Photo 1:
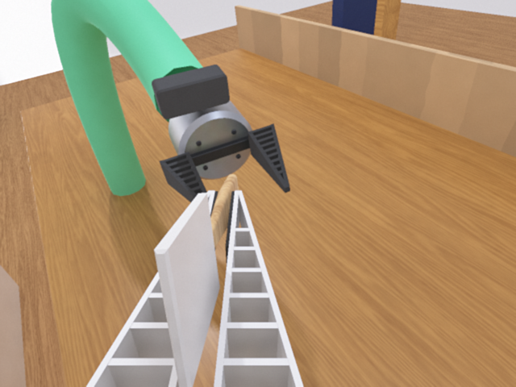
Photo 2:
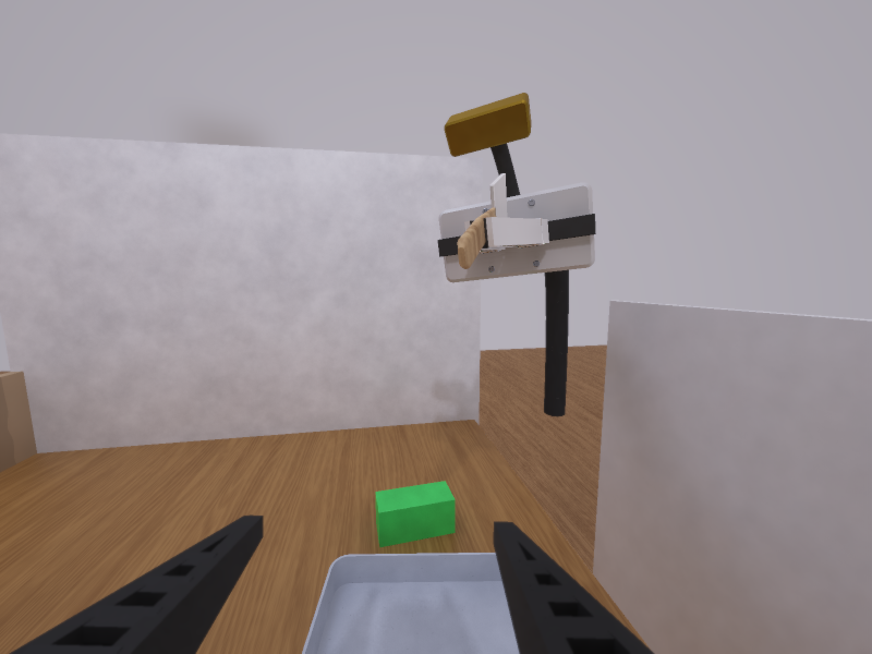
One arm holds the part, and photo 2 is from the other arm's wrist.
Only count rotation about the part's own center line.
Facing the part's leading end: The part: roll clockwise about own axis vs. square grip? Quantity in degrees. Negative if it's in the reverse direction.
5
